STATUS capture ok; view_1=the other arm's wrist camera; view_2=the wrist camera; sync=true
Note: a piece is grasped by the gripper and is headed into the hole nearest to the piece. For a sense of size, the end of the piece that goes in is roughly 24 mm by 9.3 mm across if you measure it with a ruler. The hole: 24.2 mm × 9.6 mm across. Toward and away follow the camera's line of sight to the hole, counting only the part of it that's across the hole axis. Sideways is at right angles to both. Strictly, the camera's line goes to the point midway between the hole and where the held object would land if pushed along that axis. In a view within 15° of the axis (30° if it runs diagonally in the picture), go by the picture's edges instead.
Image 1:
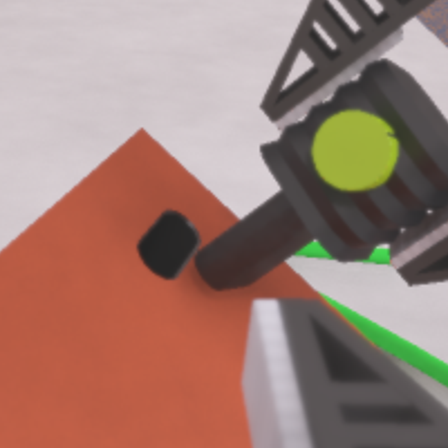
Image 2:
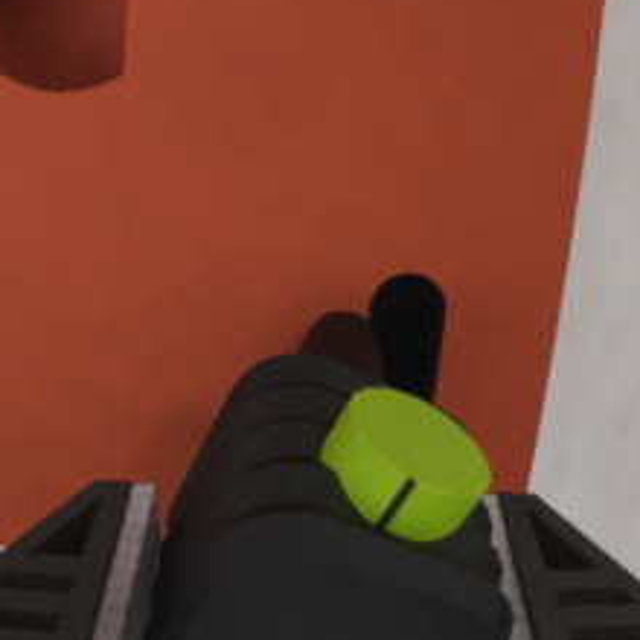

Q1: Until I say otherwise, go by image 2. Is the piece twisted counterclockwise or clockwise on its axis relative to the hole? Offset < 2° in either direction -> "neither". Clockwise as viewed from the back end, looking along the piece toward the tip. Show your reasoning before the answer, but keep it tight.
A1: Across its tip, its midline runs from (286, 369) to (346, 396)
Matched to the hole, that would run from (283, 380) to (350, 385)
So it's rolled about 22° clockwise
Answer: clockwise

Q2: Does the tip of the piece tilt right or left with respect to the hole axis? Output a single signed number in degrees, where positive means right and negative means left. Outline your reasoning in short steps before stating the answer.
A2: Tip at (317, 383)
30 mm back along its center line: (315, 527)
If it were straight, that would be at (359, 494)
The difference has a component of 54.8 px left
At about 9.59 px/mm, that's 54.8 / 9.59 = 5.7 mm
Its back end leans asin(5.7 / 30) = 11° that way, so its tip points right
Answer: 11

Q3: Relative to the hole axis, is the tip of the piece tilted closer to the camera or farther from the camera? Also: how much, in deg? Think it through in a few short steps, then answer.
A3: Tip at (317, 383)
30 mm back along its center line: (315, 527)
If it were straight, that would be at (359, 494)
The difference has a component of 13.1 px farther from the camera
At about 8.18 px/mm, that's 13.1 / 8.18 = 1.6 mm
Its back end leans asin(1.6 / 30) = 3° that way, so its tip points closer to the camera
Answer: 3° closer

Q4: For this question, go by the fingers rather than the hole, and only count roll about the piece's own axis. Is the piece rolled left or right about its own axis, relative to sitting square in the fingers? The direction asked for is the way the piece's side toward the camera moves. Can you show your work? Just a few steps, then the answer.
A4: Across its tip, its midline runs from (286, 369) to (346, 396)
Square in the fingers, that would run from (283, 381) to (350, 384)
So it's rolled about 25° right
Answer: right
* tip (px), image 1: (221, 271)
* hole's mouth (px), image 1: (170, 243)
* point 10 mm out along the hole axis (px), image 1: (200, 213)
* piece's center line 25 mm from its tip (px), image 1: (317, 202)
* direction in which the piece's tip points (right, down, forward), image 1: [-0.73, 0.58, 0.36]
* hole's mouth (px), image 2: (401, 362)
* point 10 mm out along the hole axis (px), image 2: (419, 391)
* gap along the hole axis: 2.2 mm
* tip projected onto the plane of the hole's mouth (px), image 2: (314, 376)
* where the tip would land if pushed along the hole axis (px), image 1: (215, 277)
